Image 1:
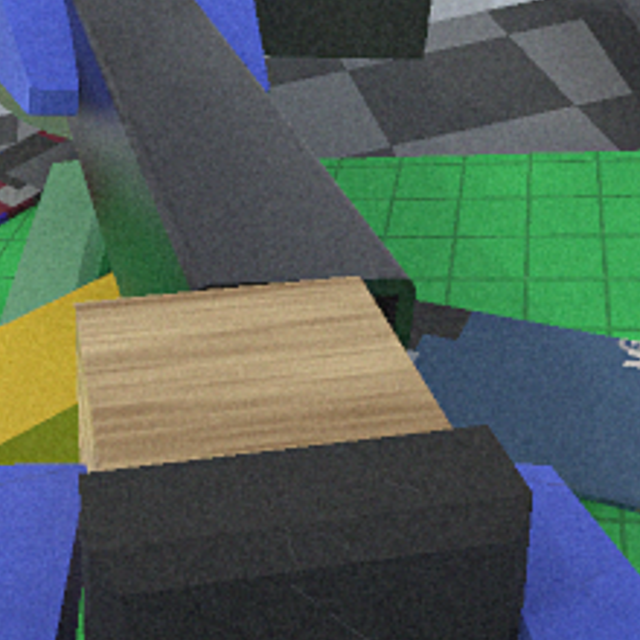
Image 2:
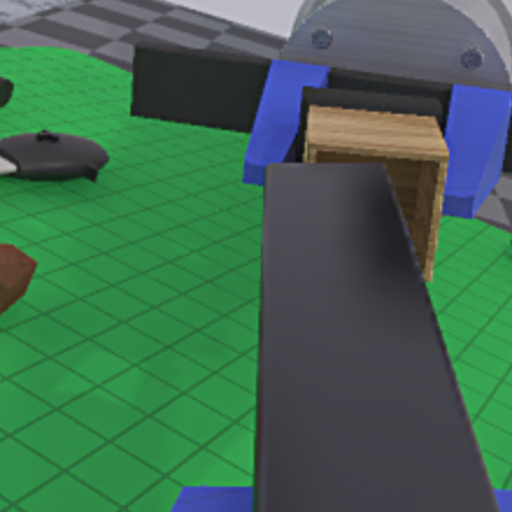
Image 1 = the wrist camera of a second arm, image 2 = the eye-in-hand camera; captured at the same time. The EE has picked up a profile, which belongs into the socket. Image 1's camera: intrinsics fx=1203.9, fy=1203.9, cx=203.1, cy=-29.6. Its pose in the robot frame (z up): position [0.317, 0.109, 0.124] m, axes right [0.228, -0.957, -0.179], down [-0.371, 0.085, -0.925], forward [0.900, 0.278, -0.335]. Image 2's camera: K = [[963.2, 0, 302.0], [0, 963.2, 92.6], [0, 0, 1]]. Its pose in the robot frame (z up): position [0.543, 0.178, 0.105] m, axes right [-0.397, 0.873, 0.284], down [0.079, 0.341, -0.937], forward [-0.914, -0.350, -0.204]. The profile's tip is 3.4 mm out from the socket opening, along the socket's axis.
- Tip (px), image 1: [296, 384]
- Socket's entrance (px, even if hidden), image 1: [218, 412]
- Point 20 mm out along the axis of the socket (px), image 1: [179, 290]
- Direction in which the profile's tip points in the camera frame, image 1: [0.22, 0.25, -0.94]
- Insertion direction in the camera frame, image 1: [0.18, 0.25, -0.95]
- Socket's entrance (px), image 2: [371, 213]
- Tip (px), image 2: [325, 220]
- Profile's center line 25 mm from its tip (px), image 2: [334, 291]
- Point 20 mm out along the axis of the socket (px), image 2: [378, 265]
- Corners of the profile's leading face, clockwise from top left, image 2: [263, 162], [388, 162], [385, 276], [264, 277]
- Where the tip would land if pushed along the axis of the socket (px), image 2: [325, 212]
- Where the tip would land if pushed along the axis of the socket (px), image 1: [306, 408]

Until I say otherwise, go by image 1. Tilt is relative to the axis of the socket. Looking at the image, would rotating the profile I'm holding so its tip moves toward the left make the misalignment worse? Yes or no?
No

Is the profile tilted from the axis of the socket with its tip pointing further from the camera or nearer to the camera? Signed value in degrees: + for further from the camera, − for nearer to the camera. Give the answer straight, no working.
1

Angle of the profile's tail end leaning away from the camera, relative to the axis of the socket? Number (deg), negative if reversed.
-1

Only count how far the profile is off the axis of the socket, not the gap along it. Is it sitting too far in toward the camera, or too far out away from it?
Too far out away from it

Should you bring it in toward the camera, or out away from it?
In toward the camera

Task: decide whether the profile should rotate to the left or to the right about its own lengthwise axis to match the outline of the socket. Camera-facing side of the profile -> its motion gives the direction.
Left

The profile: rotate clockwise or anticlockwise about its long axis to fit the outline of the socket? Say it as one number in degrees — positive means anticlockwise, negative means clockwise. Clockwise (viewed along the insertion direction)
-5
